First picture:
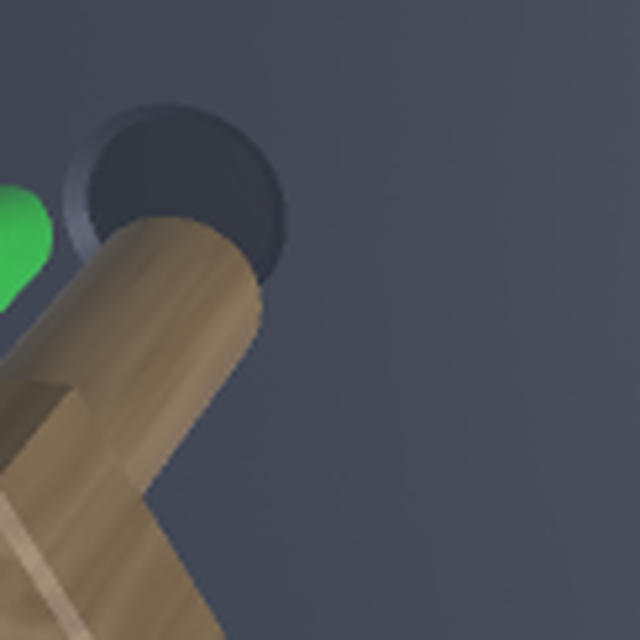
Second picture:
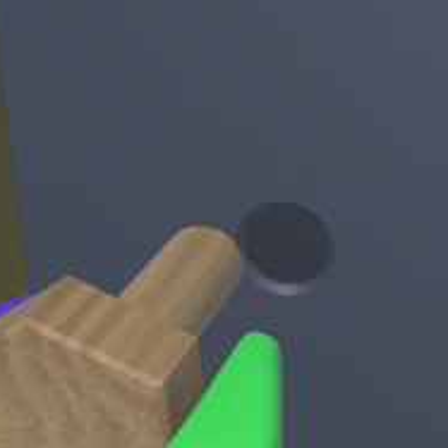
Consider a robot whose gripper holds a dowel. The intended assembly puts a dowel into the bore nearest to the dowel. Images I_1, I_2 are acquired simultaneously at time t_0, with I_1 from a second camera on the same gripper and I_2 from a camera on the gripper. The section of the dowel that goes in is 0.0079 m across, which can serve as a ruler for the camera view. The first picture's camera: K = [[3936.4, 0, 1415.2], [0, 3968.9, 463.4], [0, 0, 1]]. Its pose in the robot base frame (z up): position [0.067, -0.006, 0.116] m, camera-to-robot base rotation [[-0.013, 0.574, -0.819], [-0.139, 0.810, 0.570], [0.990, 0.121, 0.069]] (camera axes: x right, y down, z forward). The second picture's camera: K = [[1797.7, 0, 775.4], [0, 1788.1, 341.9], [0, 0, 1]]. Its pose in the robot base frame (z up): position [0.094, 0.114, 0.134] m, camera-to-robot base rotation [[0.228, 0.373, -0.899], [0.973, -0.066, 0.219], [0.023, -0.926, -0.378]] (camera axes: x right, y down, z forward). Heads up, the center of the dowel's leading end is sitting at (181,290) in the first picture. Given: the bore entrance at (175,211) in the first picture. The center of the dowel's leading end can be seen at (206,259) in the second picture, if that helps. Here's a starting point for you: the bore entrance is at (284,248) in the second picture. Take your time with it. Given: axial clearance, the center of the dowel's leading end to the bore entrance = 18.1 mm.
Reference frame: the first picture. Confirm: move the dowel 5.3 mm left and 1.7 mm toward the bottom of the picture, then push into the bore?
Not yet. Swing the dowel's tail end 2° toward the top of the picture, pivoting on its tip. Then make that move, and slide it straight in.
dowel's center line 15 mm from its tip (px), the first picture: (84,412)
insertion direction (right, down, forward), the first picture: [-0.02, -0.35, 0.94]
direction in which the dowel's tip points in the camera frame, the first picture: [-0.01, -0.38, 0.92]
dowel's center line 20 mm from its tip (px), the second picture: (144,333)
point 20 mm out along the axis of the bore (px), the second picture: (229,313)
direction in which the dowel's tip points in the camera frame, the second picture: [-0.01, -0.38, 0.92]
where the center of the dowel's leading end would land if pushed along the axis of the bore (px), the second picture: (259,204)
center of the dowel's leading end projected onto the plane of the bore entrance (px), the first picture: (278,178)
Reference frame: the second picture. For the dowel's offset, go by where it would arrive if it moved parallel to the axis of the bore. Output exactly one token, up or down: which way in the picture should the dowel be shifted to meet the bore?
down
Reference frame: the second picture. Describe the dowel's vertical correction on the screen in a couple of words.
Move it down
